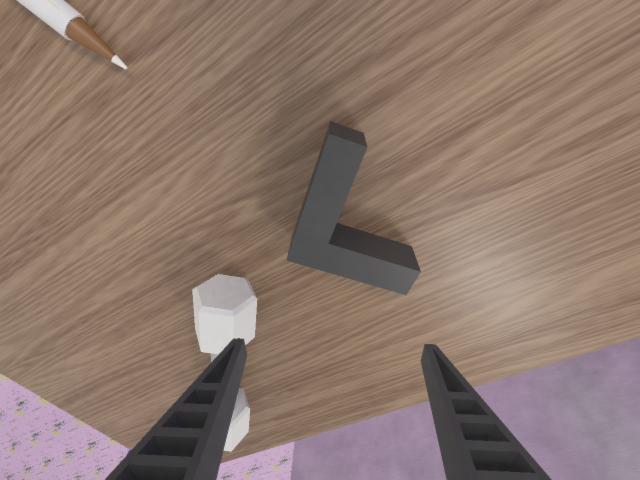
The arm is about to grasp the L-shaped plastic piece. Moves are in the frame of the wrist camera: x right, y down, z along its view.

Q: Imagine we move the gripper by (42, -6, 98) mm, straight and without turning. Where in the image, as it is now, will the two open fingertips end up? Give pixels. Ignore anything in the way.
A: (344, 288) and (440, 290)

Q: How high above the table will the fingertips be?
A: 45 mm

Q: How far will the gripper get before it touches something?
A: All the way
